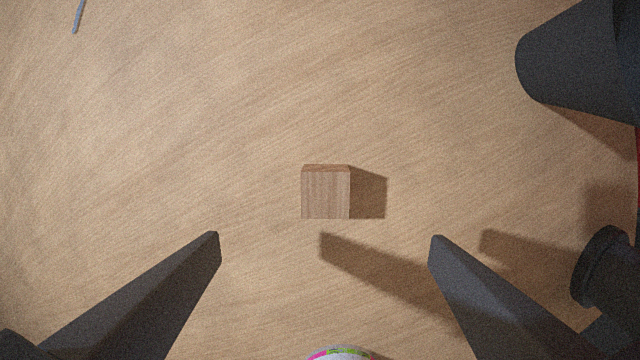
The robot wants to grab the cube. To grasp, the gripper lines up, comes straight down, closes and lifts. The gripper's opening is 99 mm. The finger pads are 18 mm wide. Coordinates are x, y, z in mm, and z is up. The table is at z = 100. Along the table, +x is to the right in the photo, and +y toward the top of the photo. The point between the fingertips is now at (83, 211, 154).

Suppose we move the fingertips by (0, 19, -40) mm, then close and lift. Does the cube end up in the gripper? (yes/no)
yes

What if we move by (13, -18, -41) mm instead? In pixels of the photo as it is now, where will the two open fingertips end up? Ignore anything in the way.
(266, 245) and (423, 245)
